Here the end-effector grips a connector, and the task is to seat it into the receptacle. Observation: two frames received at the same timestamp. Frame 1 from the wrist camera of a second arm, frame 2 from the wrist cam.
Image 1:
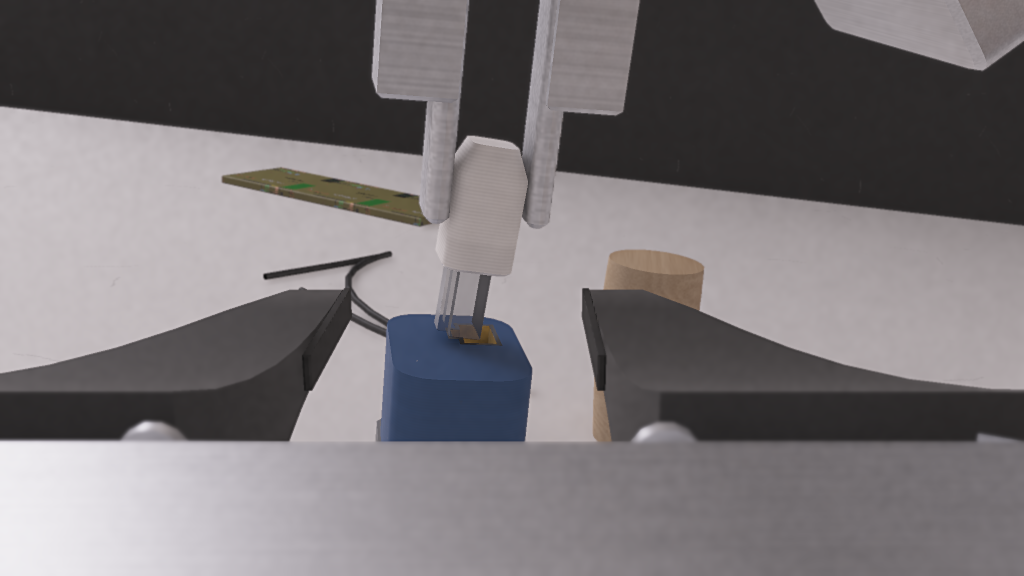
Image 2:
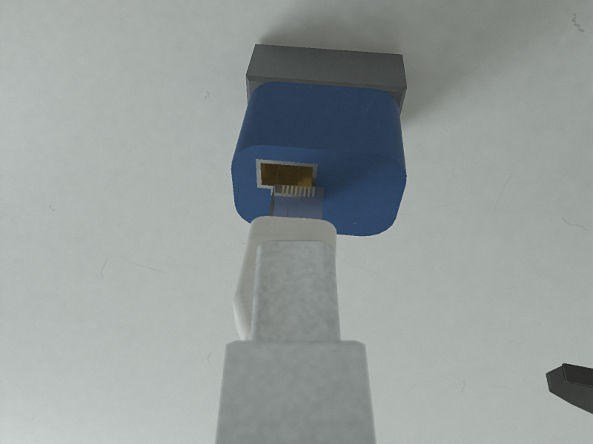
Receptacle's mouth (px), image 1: x=477, y=334
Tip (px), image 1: x=460, y=329
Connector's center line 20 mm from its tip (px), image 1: x=476, y=240
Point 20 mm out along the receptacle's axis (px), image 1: x=485, y=245
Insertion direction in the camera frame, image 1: [-0.09, 0.96, 0.28]
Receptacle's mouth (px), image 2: x=286, y=176
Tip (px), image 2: x=298, y=195
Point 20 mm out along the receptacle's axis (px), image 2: x=276, y=242
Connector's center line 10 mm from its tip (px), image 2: x=295, y=224
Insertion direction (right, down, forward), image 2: [0.09, -0.74, 0.67]
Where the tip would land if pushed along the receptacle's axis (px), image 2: x=299, y=190
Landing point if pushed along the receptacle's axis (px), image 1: x=459, y=338

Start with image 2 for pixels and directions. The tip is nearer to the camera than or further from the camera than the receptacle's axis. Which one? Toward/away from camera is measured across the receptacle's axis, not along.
Further

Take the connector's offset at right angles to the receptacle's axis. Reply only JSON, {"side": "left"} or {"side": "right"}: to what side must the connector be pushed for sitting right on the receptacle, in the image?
{"side": "left"}

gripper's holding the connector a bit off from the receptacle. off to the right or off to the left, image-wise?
to the right

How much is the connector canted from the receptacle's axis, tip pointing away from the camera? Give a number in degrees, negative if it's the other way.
+5

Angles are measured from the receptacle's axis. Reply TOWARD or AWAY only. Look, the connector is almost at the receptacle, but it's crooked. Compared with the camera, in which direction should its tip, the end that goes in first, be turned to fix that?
TOWARD

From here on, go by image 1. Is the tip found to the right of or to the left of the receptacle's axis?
Left
